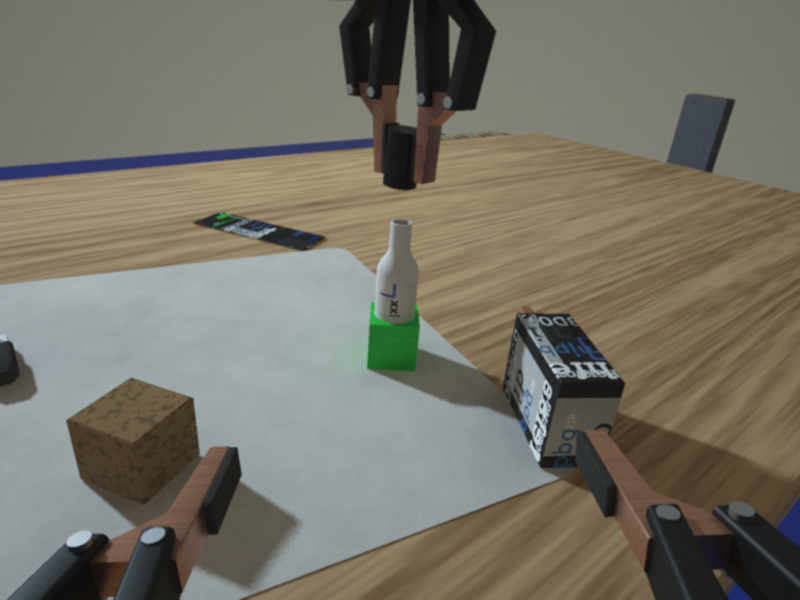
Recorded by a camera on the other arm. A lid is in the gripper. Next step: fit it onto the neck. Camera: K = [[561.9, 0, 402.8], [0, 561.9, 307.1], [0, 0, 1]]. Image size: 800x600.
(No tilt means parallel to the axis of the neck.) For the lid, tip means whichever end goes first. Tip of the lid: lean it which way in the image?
Right

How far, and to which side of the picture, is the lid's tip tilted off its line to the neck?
3° to the left

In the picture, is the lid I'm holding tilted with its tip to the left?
Yes

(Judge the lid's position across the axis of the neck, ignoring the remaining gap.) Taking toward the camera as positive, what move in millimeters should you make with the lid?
13 mm

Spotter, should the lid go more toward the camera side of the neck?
Yes

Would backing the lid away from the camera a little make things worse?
Yes

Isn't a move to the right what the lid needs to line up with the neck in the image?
Yes

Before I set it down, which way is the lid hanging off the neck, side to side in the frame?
Left
